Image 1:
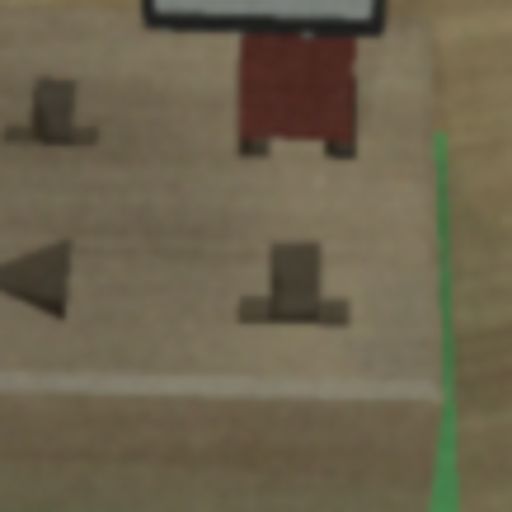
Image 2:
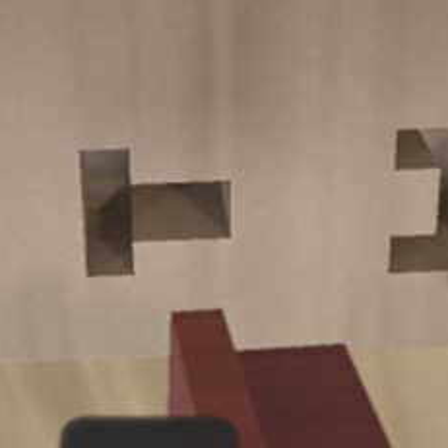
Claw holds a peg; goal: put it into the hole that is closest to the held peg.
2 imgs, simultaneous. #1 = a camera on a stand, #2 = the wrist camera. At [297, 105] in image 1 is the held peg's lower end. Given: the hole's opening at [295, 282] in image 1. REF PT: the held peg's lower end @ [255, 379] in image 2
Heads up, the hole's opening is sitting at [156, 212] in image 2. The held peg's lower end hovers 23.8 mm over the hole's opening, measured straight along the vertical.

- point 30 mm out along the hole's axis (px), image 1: [301, 102]
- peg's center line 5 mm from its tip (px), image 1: [298, 70]
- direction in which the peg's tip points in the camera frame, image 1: [0.00, 0.61, 0.79]
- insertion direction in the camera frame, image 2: [0.00, -0.36, 0.93]
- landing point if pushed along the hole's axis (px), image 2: [223, 206]
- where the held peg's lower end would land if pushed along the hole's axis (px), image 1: [292, 246]

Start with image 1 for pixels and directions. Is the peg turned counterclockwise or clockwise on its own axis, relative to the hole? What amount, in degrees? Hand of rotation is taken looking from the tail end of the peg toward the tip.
clockwise, 3 degrees

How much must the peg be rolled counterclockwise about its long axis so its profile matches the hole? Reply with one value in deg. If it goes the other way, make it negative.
3

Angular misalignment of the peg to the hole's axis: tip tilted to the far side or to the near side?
near side

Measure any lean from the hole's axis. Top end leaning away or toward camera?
away

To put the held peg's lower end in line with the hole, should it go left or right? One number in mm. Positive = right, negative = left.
0.5

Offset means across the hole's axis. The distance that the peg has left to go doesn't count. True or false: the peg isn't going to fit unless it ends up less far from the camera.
True

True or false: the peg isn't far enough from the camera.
False

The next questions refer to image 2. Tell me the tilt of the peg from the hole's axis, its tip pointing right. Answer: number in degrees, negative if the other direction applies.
-5

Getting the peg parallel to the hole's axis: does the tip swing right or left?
right
